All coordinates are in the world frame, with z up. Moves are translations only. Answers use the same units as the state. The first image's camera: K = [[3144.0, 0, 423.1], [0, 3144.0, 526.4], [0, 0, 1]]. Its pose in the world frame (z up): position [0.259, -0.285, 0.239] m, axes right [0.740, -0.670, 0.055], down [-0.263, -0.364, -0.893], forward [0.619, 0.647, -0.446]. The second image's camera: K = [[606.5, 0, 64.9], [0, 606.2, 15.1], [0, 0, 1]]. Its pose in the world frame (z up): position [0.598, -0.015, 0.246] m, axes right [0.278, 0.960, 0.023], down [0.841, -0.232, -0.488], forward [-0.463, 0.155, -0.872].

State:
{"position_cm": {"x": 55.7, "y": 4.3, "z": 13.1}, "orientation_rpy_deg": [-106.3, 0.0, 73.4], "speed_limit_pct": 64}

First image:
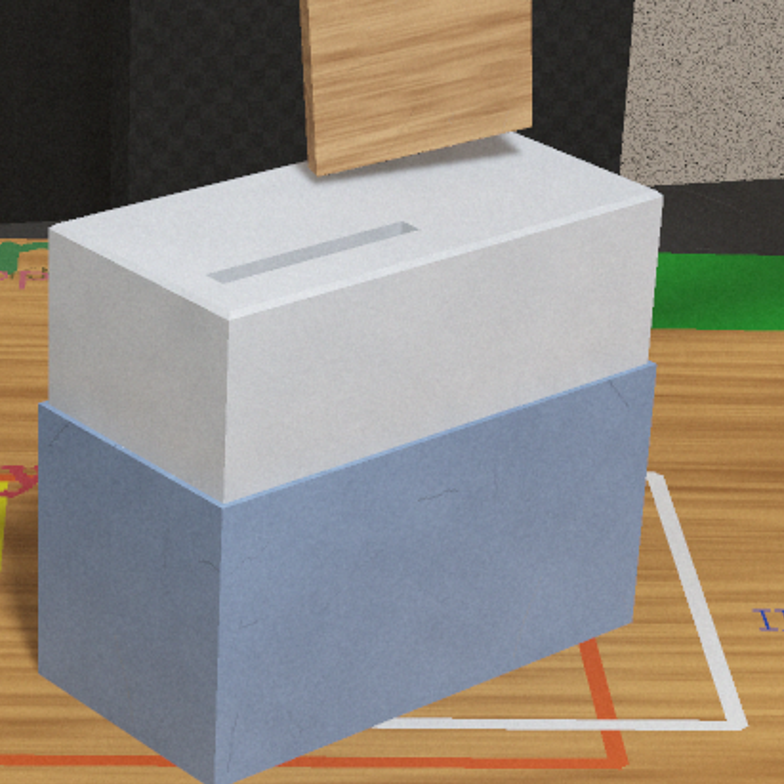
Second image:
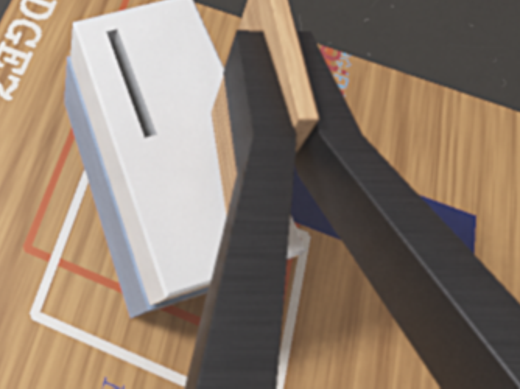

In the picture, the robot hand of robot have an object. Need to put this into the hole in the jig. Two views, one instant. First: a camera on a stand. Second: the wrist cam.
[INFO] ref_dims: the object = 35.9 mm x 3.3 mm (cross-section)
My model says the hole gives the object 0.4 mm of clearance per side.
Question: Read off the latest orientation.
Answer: [-106.3, 0.0, 73.4]
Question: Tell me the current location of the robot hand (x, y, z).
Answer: {"x": 55.7, "y": 4.3, "z": 13.1}
